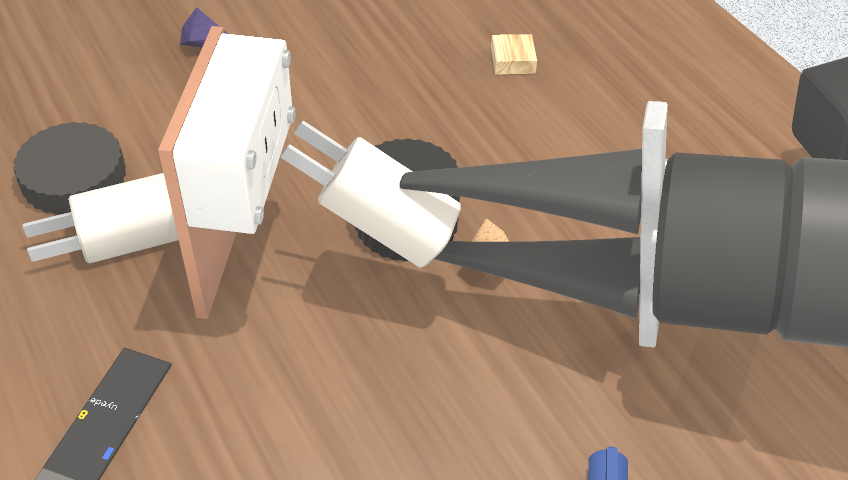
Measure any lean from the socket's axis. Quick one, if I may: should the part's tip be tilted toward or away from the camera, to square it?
Away
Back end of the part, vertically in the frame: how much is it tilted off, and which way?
27°, down
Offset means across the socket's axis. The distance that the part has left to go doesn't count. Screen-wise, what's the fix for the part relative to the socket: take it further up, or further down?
Take it further up on the screen.
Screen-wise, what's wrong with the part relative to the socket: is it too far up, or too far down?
It's too far down on the screen.
